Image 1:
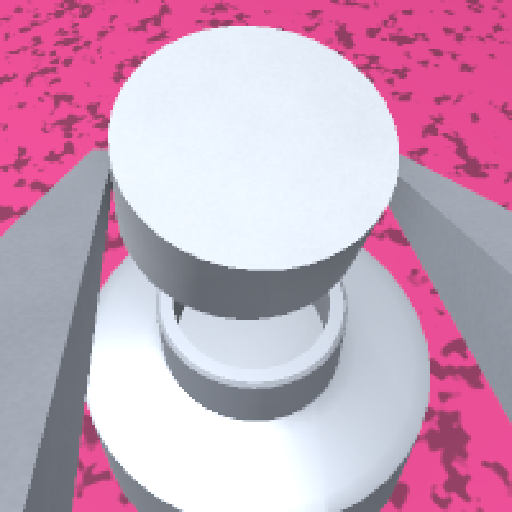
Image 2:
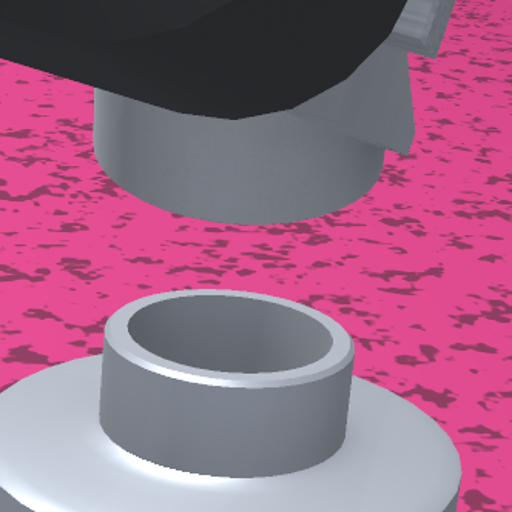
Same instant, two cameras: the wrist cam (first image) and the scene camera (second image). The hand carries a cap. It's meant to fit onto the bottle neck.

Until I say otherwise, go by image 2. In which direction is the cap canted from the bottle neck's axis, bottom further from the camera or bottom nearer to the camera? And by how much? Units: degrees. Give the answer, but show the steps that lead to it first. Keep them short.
If it were straight, the cap would be seen about 74° from end-on
It's seen about 61° from end-on
Its upper end leans 74 - 61 = 13° nearer to the camera, so its bottom points further from the camera
So: 13° further
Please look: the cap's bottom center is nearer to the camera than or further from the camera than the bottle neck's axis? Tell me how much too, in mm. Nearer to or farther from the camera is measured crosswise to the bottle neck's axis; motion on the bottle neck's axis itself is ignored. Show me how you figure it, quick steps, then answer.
Image 2: bottom at (239, 148), bottle neck at (230, 332)
Image 1: bottom at (239, 199), bottle neck at (250, 296)
Let g be the gap along the axis, d the offset away from image 2's camera, and s the offset to the right in image 2
s ≈ -1.3 mm
In image 2 it looks 31.4 mm out along the axis: 0.93 g + 0.37 d = 31.4
In image 1 it looks 18.9 mm out along the axis: 0.54 g + 0.74 d + 0.41 s = 18.9
Solving: g = 32.9 mm, d = 2.3 mm
So: 2.3 mm further
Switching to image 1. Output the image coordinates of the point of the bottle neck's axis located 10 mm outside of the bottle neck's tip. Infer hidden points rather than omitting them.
(250, 271)
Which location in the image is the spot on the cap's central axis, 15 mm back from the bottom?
(247, 161)
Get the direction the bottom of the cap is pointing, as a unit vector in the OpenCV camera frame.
[0.00, 0.52, 0.85]
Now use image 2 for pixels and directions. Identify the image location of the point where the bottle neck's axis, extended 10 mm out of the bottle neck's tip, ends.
(235, 279)
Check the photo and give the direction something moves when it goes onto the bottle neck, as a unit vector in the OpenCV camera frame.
[-0.09, 0.94, 0.33]
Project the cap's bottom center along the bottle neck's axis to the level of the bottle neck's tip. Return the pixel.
(223, 326)
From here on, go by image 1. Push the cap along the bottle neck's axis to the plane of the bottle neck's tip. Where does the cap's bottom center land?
(240, 291)
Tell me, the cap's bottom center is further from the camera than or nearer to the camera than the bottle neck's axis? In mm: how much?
1.4 mm further
